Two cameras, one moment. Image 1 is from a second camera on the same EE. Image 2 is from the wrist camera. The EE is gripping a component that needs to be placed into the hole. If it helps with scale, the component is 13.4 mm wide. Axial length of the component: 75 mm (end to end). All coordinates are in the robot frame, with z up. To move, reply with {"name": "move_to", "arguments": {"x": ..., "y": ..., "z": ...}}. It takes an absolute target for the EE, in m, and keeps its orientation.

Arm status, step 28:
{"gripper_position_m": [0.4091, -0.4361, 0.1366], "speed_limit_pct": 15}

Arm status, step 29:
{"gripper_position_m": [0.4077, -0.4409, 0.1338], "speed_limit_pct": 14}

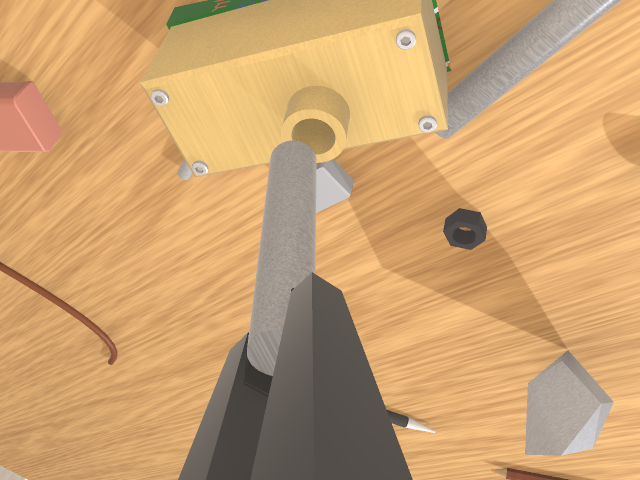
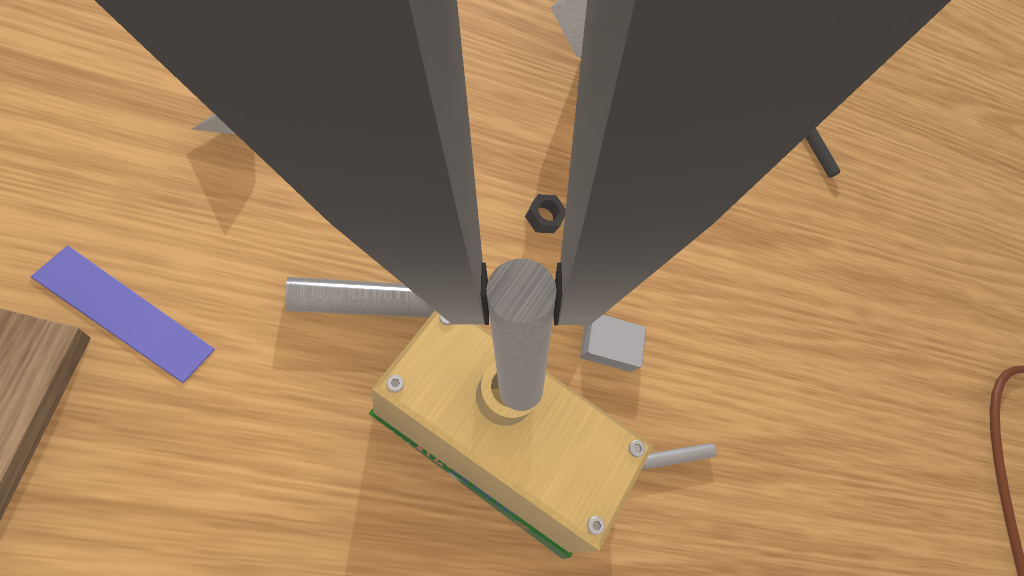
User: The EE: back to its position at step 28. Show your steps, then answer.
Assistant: Now at [0.4077, -0.4409, 0.1338]
Move by [0.0014, 0.0048, 0.0028]
x: 0.4077 + 0.0014 = 0.4091
y: -0.4409 + 0.0048 = -0.4361
z: 0.1338 + 0.0028 = 0.1366
Answer: {"name": "move_to", "arguments": {"x": 0.4091, "y": -0.4361, "z": 0.1366}}

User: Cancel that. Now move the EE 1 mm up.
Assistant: {"name": "move_to", "arguments": {"x": 0.4077, "y": -0.4409, "z": 0.1348}}
